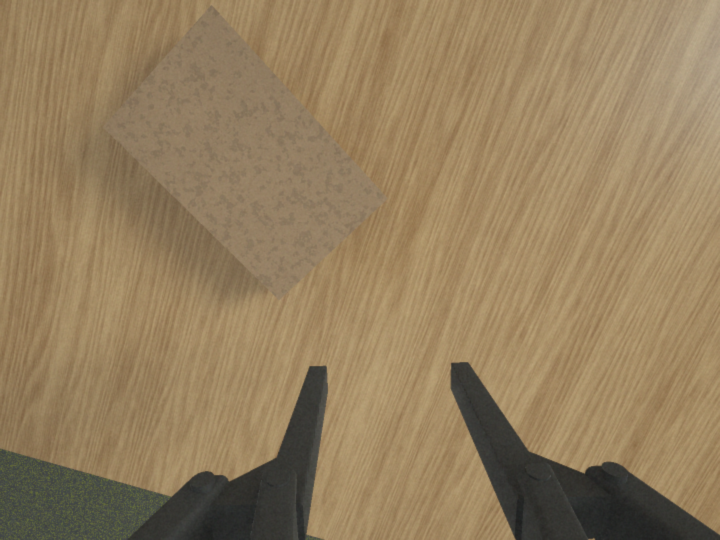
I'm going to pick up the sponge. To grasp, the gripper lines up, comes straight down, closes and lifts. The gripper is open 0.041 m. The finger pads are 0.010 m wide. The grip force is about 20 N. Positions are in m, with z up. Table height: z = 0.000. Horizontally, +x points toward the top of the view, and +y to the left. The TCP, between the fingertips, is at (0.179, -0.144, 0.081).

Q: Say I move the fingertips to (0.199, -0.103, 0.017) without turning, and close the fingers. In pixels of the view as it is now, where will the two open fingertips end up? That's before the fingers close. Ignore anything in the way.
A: (251, 277) and (337, 275)

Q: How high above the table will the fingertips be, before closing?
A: 0.017 m

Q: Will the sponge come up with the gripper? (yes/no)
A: no

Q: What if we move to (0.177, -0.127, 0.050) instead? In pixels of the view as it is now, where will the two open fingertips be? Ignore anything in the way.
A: (292, 347) and (392, 345)

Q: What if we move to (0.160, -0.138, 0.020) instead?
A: (326, 356) and (410, 354)
